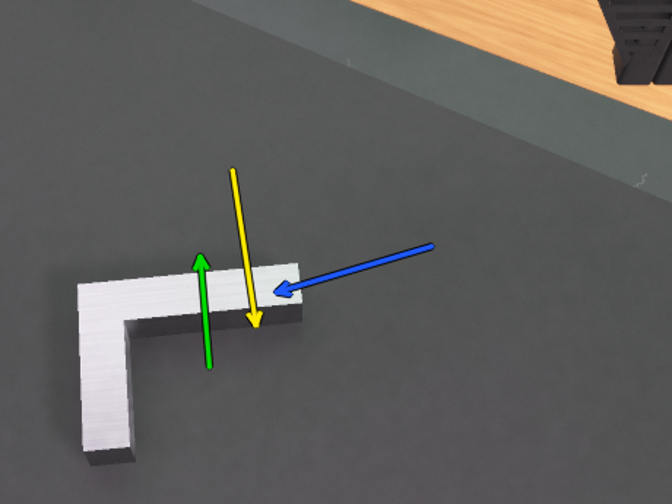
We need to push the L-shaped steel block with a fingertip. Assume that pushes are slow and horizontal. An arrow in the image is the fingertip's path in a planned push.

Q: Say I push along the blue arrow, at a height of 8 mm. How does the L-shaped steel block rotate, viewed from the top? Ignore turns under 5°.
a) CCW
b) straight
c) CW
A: b
